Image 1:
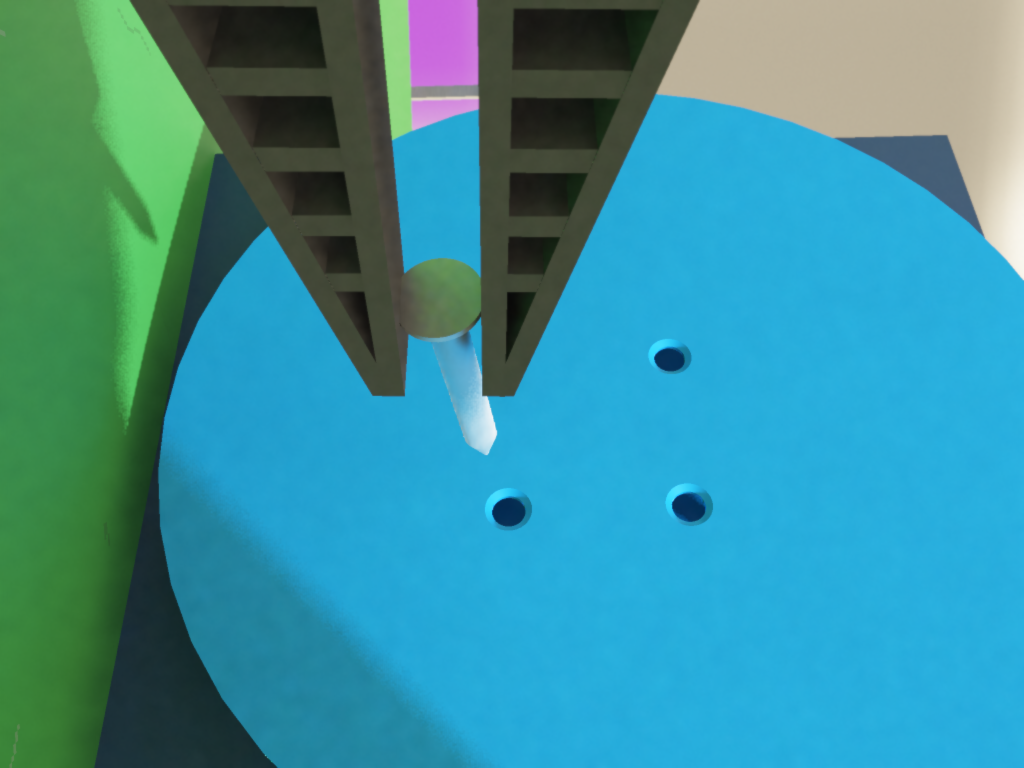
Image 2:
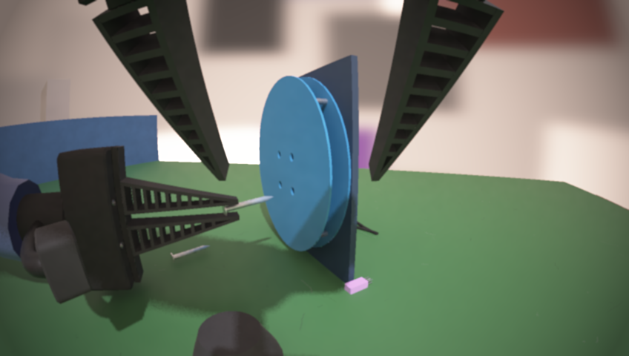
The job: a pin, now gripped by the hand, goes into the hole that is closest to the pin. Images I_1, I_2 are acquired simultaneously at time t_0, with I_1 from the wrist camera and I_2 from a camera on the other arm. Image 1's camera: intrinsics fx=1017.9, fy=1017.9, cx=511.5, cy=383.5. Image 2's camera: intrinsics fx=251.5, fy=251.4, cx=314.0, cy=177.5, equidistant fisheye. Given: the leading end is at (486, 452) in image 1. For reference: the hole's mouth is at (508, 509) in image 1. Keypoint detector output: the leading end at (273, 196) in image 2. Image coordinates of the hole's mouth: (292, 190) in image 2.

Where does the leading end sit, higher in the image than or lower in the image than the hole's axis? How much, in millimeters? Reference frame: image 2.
lower, 3.0 mm
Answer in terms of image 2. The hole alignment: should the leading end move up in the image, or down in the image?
up
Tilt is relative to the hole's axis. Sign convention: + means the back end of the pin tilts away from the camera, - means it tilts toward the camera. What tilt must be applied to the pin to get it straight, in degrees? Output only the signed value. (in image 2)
+5
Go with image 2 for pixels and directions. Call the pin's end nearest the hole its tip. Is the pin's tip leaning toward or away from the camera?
It's leaning away from the camera.
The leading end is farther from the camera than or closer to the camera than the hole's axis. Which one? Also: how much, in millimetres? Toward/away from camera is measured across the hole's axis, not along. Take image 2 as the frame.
farther, 1.4 mm
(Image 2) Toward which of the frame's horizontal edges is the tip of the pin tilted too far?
Toward the top edge
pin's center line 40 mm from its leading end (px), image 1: (448, 329)
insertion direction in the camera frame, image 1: [0.01, 0.55, 0.83]
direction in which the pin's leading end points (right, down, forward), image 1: [0.10, 0.45, 0.89]
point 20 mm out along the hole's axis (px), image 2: (272, 193)
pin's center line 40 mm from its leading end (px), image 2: (232, 207)
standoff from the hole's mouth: 19.3 mm
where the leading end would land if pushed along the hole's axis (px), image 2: (292, 194)
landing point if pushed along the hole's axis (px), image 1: (489, 506)
